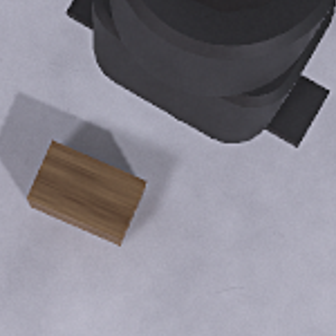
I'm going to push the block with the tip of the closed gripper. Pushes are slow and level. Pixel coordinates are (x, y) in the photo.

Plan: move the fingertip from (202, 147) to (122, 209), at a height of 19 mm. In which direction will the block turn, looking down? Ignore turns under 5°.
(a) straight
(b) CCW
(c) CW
c
